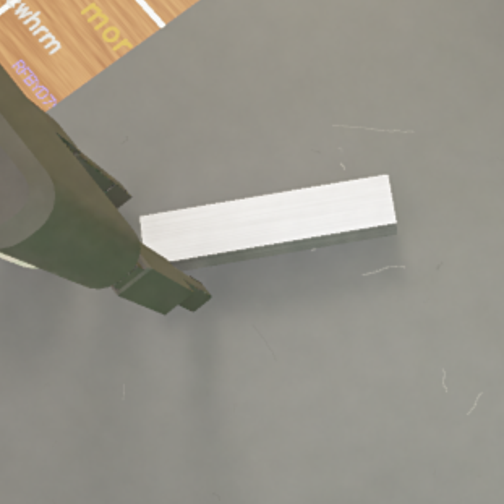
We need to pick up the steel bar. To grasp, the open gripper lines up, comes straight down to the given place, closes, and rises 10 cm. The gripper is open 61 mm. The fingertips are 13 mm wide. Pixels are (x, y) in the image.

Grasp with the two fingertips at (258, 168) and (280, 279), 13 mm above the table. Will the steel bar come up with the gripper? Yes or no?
Yes
